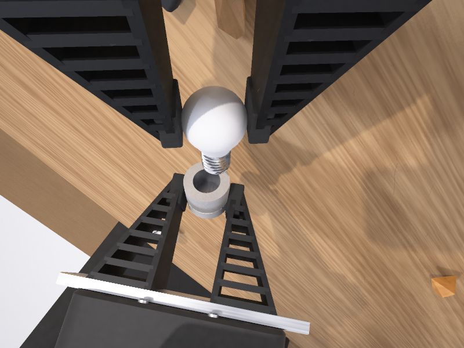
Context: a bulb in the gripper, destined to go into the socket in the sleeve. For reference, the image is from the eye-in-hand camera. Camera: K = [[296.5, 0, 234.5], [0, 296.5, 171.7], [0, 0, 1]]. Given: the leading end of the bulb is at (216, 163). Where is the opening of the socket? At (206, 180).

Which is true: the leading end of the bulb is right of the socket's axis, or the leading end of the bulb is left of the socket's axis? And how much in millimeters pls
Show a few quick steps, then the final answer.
Leading end at (216, 163), socket at (206, 180)
Gap along the axis ≈ 19.5 mm
Pushed straight in, it lands at (216, 182)
Its miss has a component of 10.0 px right
Scale that way ≈ 1.84 px/mm
Offset = 10.0 / 1.84 = 5.4 mm
Answer: Right, 5.4 mm
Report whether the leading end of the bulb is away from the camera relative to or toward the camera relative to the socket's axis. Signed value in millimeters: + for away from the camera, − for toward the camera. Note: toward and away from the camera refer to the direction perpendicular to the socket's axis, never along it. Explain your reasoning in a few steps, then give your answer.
Leading end at (216, 163), socket at (206, 180)
Gap along the axis ≈ 19.5 mm
Pushed straight in, it lands at (216, 182)
Its miss has a component of 2.7 px toward the camera
Scale that way ≈ 1.61 px/mm
Offset = 2.7 / 1.61 = 1.7 mm
Answer: -1.7
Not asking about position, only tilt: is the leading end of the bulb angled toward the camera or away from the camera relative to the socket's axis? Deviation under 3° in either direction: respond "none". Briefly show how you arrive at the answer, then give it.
If it were straight, the bulb would be seen about 33° from end-on
It's seen about 35° from end-on
Its rear end leans 35 - 33 = 2° away from the camera, so its leading end points toward the camera
Answer: none
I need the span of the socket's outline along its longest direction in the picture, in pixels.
28 px
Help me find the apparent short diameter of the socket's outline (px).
24 px
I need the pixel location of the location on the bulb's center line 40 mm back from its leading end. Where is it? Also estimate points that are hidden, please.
(213, 102)
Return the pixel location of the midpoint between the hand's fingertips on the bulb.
(214, 126)
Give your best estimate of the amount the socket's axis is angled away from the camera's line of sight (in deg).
29°
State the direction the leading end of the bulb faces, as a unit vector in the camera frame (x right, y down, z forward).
[-0.03, 0.55, 0.84]
